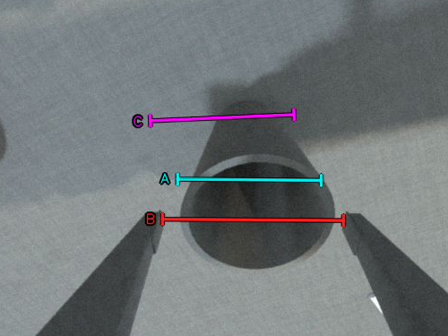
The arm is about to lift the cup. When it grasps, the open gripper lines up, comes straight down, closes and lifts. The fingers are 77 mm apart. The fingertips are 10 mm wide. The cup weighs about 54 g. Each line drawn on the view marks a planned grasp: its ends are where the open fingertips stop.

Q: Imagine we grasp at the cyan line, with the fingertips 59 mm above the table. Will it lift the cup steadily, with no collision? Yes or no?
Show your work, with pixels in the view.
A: Open fingertips: (177, 179) and (321, 180)
Way in: clear.
The fingers overlap it by 32 mm from their tips.
Width at the pads: 64 mm
Once gripped, the pads press on it head-on.
Weight: about 54 g
Center of mass: (250, 163), 1 mm horizontally from the middle of where it's gripped
The pads can hold that.
Answer: Yes
